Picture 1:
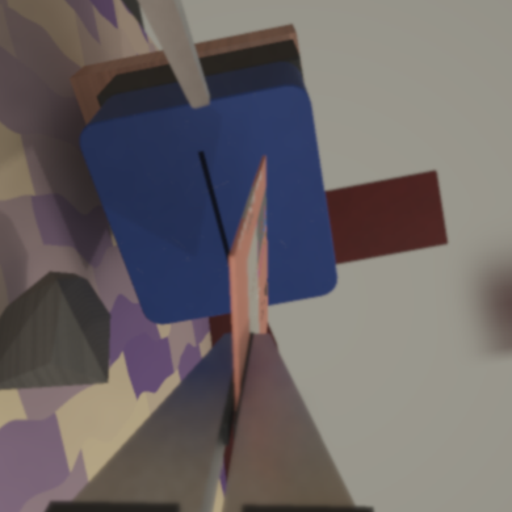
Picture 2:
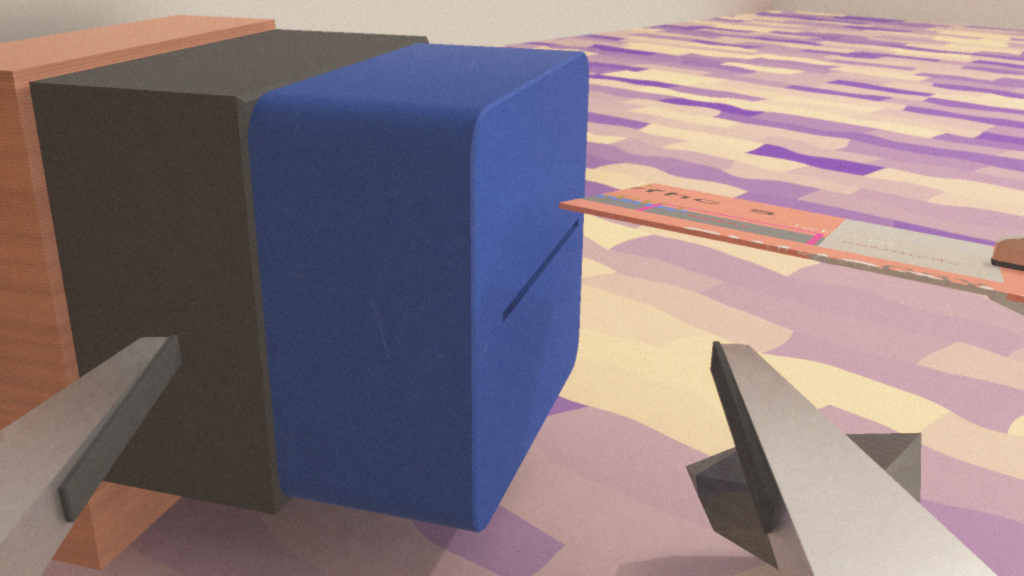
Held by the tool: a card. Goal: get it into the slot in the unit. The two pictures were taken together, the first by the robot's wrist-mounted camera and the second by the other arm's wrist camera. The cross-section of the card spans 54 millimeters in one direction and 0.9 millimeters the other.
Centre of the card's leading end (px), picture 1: (265, 241)
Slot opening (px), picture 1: (221, 230)
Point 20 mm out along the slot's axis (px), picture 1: (219, 258)
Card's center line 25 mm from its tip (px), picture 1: (260, 270)
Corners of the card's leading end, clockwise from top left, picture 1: (262, 160), (265, 160), (268, 314), (265, 313)
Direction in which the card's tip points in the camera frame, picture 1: [0.02, -0.42, 0.91]
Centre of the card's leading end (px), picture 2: (611, 193)
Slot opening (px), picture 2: (545, 263)
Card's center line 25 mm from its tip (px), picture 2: (748, 220)
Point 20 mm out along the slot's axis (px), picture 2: (650, 274)
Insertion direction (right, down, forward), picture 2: [-0.96, -0.11, 0.26]
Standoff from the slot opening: 11.8 mm
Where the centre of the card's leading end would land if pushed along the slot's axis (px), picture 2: (549, 188)
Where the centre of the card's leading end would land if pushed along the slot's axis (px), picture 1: (264, 225)
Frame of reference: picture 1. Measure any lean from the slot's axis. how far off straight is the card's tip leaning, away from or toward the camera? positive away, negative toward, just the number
+8°
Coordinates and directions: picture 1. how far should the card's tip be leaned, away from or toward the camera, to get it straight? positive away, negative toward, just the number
-8°
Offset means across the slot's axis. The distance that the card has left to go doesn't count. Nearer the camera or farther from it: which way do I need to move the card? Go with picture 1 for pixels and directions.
Farther from it.
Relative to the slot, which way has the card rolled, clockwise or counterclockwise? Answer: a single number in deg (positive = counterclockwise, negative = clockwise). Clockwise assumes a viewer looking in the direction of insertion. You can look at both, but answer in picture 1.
-10
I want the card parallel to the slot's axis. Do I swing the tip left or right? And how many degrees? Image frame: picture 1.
Left, 5 degrees
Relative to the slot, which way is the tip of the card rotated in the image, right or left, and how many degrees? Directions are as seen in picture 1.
Right, 5 degrees
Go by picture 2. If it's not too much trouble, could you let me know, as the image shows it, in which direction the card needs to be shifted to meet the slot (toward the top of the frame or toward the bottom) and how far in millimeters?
Toward the bottom of the frame, 14.1 mm
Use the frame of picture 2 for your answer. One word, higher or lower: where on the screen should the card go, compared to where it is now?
lower
